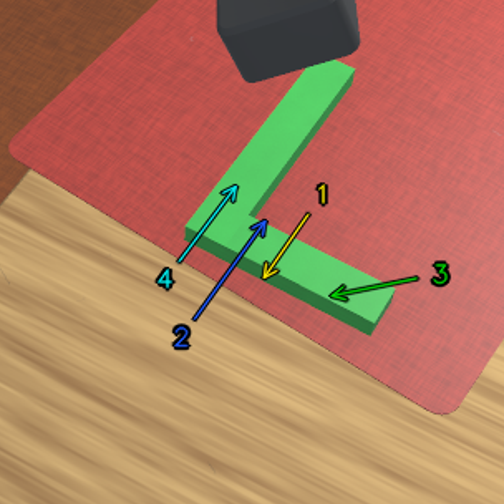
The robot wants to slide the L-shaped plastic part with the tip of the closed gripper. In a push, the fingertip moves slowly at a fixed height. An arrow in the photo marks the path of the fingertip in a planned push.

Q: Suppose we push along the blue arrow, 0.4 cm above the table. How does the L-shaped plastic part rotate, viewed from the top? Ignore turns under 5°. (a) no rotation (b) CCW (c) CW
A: a
